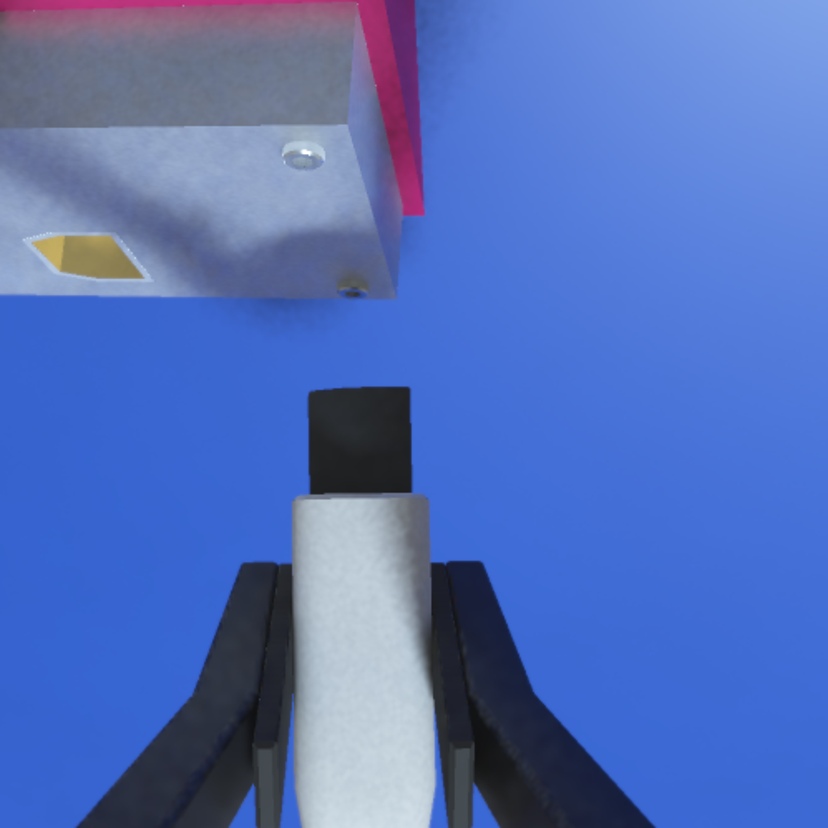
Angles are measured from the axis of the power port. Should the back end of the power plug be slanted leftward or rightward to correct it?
It should be slanted leftward.
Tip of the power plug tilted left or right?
Left
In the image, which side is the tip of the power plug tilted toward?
Left
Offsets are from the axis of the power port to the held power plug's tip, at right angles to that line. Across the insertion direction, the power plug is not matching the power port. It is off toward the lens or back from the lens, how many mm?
Toward the lens, 21.5 mm.
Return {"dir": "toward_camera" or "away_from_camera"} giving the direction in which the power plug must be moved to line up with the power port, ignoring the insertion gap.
{"dir": "away_from_camera"}
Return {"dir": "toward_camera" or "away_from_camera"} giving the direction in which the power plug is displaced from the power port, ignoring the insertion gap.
{"dir": "toward_camera"}
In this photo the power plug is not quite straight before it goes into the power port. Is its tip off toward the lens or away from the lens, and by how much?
Toward the lens, 6°
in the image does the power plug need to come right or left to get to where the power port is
left
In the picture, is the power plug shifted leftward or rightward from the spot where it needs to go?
It's shifted rightward.
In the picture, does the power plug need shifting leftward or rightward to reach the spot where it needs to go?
It needs shifting leftward.
